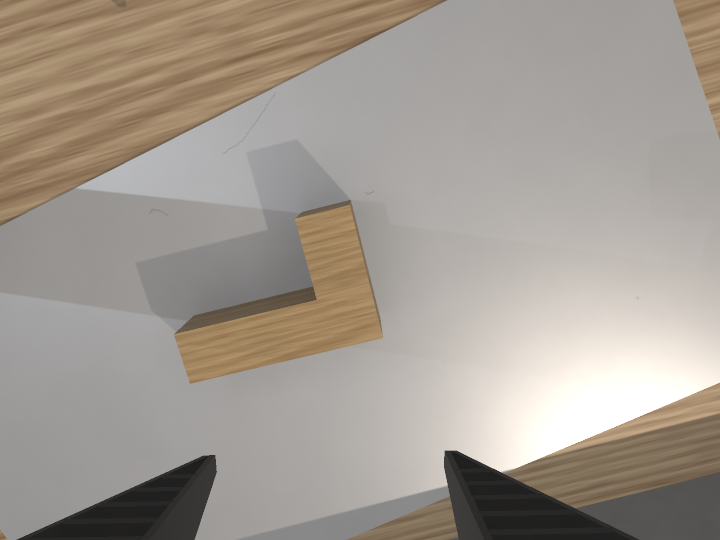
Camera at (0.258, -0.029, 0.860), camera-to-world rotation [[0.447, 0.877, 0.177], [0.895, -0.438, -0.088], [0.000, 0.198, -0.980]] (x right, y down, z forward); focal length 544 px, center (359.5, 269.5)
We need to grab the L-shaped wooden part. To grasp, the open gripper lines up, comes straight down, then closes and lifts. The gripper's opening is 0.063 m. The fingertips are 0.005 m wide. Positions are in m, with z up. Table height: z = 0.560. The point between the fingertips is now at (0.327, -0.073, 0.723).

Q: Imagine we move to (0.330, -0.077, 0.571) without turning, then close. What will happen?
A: A finger hits the L-shaped wooden part on the way in.

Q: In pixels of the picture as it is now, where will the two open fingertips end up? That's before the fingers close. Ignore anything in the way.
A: (283, 322) and (397, 319)

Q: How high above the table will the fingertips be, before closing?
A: 0.011 m
